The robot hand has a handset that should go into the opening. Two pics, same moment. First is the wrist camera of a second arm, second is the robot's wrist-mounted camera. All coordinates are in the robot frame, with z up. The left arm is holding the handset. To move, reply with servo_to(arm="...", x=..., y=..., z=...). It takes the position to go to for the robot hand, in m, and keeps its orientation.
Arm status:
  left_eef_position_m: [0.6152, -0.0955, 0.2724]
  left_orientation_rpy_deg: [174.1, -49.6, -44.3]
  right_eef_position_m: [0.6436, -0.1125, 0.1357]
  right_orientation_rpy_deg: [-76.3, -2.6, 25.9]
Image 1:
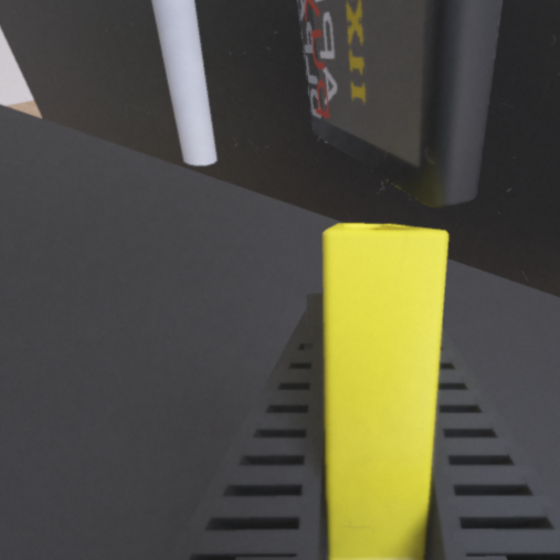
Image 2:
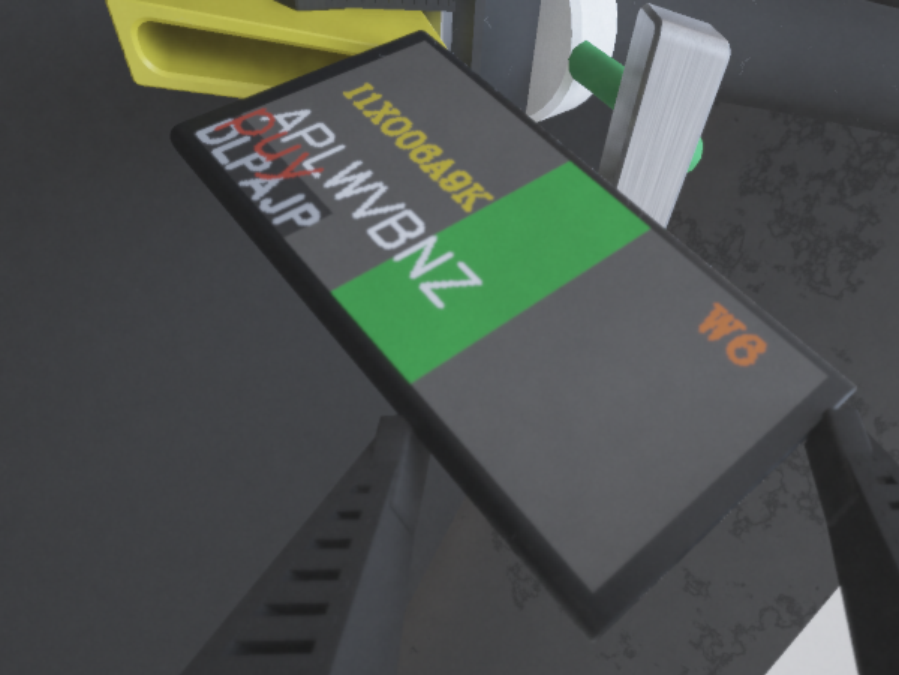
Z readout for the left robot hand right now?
0.2724 m
